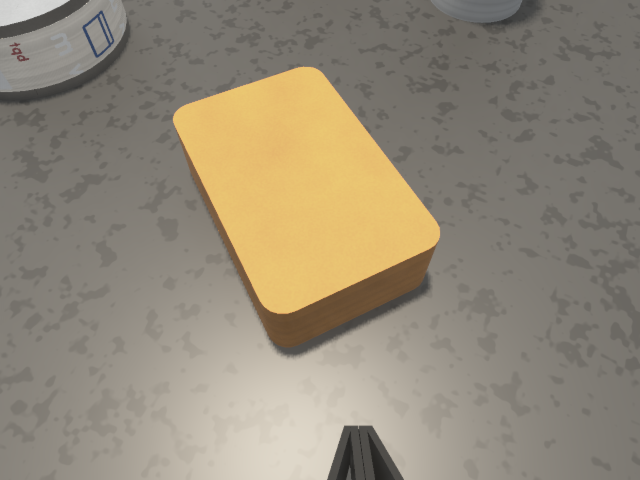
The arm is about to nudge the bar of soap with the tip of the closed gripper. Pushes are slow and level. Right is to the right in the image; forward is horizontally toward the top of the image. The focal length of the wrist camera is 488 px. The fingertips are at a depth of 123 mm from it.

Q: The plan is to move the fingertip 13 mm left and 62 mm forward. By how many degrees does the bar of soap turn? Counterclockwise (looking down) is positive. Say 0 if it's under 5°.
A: 0

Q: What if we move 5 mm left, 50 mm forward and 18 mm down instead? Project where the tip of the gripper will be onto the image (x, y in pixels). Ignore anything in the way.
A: (332, 295)

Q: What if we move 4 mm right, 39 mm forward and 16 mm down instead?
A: (363, 322)

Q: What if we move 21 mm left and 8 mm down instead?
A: (276, 447)

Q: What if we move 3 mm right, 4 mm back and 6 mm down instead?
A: (367, 463)

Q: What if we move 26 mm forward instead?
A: (353, 342)
